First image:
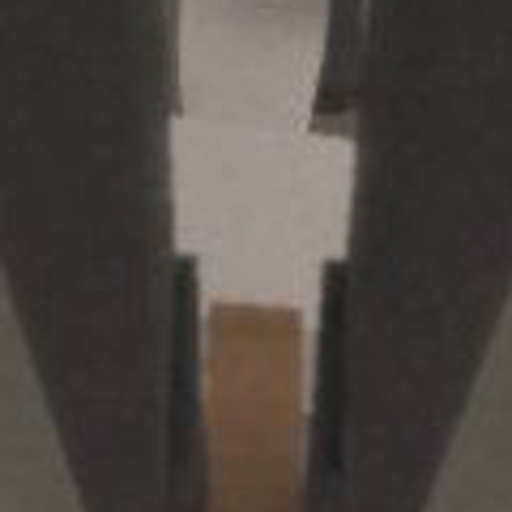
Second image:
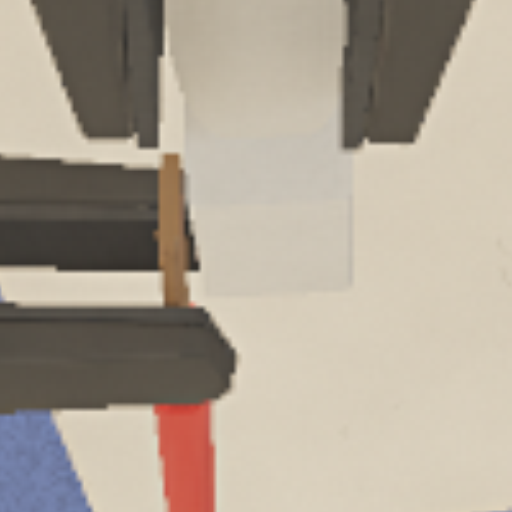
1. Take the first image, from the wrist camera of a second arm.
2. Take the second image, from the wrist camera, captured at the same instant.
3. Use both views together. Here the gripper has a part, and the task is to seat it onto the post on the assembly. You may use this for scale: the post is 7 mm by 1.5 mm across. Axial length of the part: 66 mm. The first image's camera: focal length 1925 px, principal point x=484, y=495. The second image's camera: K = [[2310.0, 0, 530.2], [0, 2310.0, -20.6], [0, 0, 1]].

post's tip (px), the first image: x=255, y=310
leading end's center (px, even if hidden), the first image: x=242, y=367
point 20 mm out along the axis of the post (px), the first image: x=256, y=127
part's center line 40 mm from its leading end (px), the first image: x=253, y=17
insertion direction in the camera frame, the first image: [0.06, 0.80, -0.59]
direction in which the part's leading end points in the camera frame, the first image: [0.05, 0.83, -0.56]
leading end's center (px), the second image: x=275, y=189
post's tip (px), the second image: x=169, y=197
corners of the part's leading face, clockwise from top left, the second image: x=199, y=90, x=343, y=83, x=353, y=291, x=204, y=299
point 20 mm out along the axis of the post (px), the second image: x=161, y=97
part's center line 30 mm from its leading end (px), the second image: x=262, y=33
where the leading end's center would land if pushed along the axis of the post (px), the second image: x=275, y=193
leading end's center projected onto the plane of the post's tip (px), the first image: x=242, y=377

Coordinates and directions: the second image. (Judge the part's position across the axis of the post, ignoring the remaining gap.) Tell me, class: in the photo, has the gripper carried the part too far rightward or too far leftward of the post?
It has carried it too far rightward.

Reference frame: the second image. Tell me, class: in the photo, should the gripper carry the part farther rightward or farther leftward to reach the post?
It should carry it farther leftward.

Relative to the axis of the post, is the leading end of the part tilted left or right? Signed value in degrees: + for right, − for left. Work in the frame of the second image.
3

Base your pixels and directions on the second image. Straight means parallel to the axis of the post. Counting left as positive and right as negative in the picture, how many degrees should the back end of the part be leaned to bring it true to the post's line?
-3°

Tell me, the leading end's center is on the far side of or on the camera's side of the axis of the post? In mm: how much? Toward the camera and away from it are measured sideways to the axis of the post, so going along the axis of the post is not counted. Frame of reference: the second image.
0 mm

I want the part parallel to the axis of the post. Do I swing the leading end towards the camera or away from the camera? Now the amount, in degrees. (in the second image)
towards, 1°

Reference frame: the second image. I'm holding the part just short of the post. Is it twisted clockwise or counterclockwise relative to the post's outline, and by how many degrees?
Counterclockwise, 3 degrees.

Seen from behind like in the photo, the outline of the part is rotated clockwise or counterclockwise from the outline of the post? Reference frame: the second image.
counterclockwise

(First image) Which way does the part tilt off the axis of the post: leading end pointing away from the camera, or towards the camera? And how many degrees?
away, 2°
